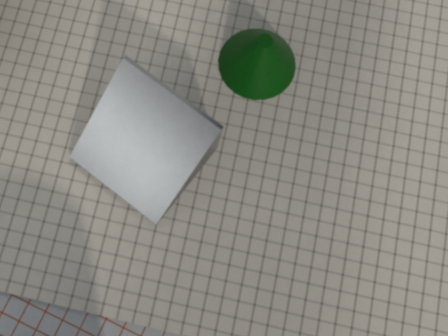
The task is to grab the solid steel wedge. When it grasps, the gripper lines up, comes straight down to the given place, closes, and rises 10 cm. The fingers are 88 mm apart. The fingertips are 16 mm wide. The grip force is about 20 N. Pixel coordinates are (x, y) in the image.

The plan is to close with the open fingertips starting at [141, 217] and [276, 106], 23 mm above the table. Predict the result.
It slips out of the fingers as they lift.
